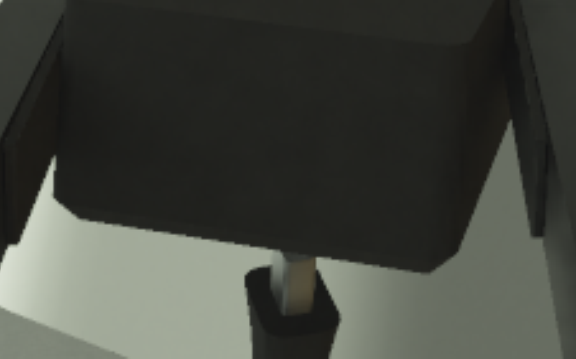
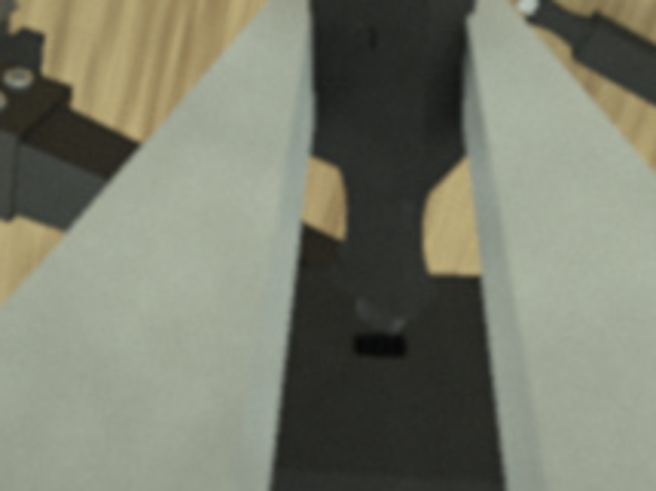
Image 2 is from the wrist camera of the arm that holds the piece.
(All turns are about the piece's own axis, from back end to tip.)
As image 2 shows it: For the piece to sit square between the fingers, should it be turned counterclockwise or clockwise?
counterclockwise
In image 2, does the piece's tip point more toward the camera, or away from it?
away
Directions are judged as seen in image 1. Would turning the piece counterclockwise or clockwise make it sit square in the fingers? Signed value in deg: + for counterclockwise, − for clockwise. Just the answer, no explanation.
-32
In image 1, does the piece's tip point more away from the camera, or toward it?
toward
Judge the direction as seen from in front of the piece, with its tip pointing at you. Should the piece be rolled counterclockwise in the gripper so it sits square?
no
